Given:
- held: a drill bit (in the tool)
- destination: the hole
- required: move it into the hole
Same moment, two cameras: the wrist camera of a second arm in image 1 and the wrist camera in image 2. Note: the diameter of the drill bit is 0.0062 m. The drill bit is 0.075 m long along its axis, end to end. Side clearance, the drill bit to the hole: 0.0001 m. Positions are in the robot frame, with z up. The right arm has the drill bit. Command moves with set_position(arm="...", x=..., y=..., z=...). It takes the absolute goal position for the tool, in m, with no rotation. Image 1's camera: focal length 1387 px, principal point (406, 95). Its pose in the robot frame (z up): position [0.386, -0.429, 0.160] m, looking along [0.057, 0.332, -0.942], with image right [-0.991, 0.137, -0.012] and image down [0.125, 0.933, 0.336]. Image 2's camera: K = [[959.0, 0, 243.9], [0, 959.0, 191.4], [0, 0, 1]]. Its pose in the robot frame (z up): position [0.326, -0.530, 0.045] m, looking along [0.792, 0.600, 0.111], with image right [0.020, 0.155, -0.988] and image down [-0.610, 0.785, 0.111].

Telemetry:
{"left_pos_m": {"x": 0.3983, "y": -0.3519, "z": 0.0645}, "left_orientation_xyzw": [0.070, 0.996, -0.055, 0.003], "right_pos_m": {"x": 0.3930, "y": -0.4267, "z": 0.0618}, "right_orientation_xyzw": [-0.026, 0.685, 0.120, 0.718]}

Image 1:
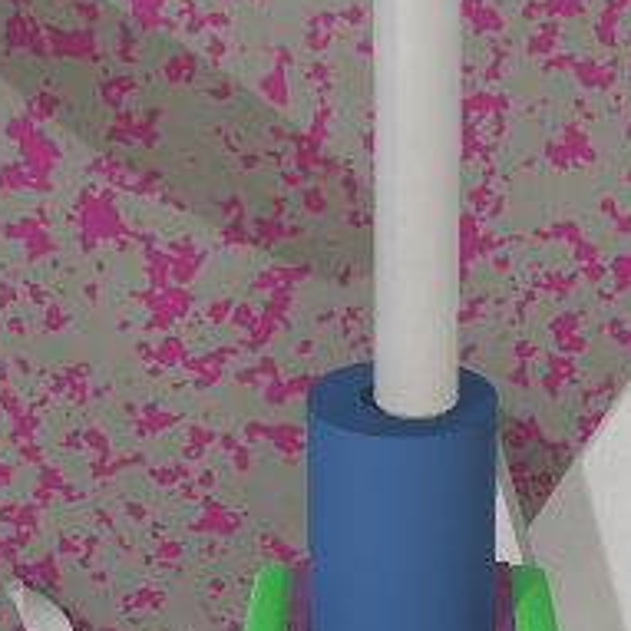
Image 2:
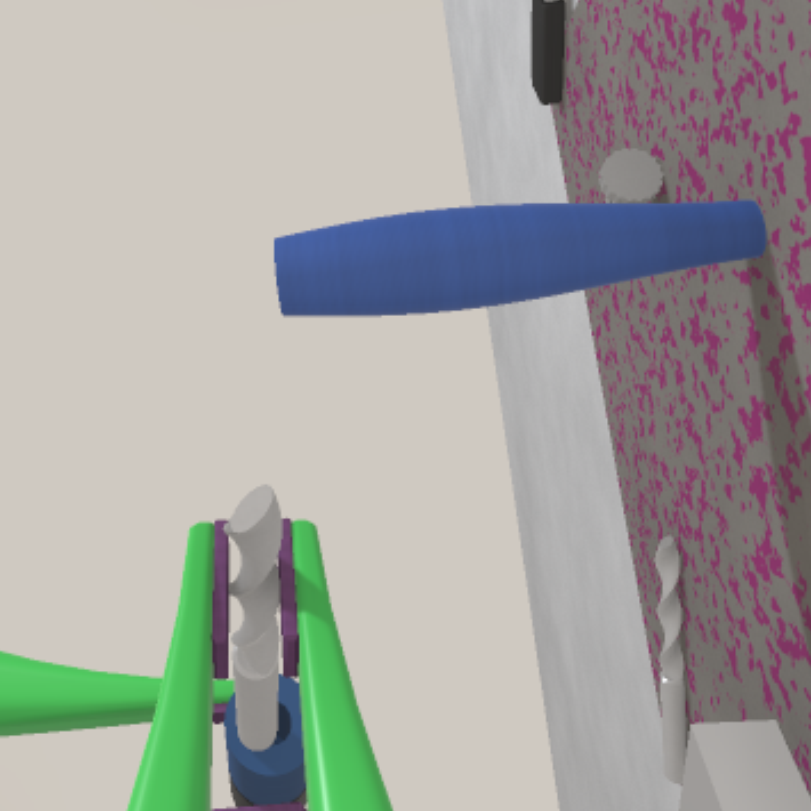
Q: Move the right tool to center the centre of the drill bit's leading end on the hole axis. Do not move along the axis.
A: set_position(arm="right", x=0.3941, y=-0.4265, z=0.0596)
